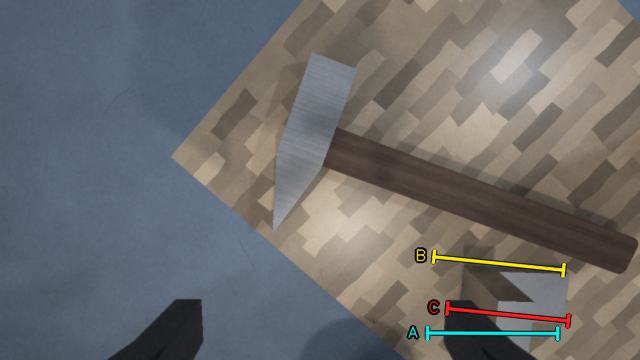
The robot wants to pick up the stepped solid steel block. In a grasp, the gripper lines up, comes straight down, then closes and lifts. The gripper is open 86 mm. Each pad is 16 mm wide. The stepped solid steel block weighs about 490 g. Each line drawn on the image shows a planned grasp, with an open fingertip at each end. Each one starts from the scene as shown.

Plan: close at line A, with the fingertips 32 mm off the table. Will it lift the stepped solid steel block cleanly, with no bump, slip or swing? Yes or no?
Yes

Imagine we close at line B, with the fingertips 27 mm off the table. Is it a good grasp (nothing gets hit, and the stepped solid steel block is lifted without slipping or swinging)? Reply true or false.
false
